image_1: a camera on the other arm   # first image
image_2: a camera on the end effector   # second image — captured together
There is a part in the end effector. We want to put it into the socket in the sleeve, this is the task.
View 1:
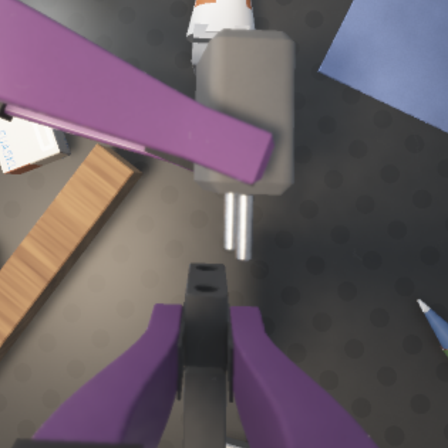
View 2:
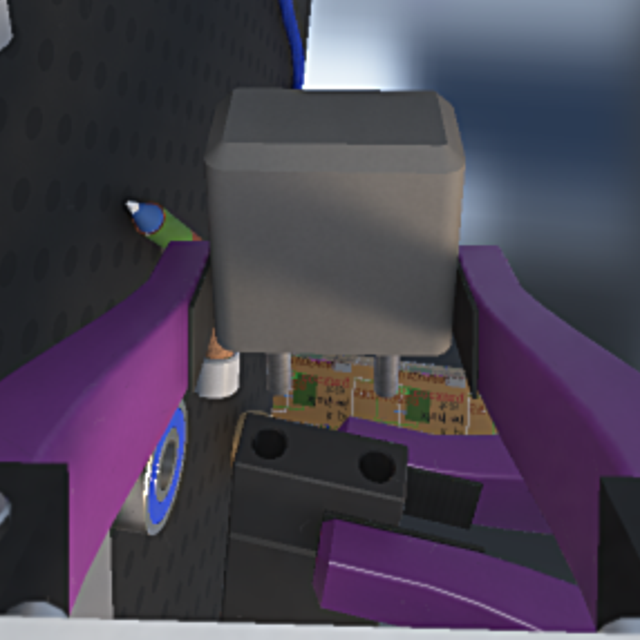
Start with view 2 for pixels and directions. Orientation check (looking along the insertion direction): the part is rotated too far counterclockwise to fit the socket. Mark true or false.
True
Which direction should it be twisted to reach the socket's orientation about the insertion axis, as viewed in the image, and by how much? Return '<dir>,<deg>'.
clockwise,8
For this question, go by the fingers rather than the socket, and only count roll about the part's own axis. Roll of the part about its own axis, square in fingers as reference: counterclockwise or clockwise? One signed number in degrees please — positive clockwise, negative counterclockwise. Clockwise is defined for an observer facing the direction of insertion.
0
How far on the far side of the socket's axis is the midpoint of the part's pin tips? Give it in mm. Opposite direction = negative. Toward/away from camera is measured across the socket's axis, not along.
8.0
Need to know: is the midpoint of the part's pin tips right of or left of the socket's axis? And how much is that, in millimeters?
right, 0.1 mm
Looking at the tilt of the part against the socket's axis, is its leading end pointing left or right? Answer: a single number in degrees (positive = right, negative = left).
6
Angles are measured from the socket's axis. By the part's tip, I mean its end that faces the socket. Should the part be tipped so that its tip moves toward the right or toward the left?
Its tip should move toward the left.
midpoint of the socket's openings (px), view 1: [206, 277]
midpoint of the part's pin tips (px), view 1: [236, 254]
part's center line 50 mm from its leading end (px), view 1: [240, 72]
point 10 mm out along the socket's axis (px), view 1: [207, 240]
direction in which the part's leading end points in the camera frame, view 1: [-0.03, 1.00, -0.06]
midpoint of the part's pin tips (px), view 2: [332, 389]
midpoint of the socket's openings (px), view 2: [322, 453]
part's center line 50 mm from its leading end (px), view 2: [334, 155]
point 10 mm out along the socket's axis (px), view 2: [328, 413]
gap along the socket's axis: 6.4 mm
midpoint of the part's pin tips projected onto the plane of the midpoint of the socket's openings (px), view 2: [328, 413]
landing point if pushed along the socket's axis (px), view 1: [236, 278]
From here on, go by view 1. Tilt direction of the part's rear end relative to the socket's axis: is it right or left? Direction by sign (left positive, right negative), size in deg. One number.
0
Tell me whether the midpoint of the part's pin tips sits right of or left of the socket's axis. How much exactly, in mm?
right, 8.0 mm
